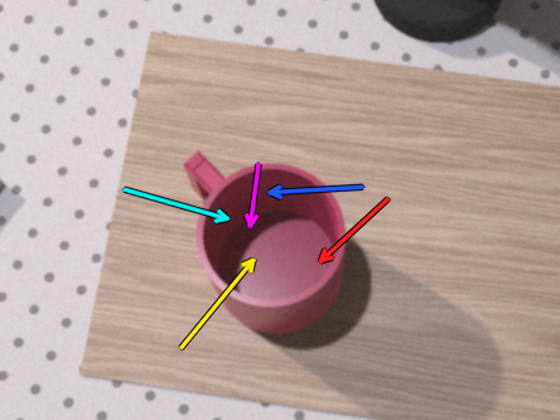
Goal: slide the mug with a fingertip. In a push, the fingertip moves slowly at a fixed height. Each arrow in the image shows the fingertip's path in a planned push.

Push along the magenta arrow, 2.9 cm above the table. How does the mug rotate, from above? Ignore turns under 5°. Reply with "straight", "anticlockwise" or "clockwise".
anticlockwise

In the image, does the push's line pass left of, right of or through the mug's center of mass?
Left of it
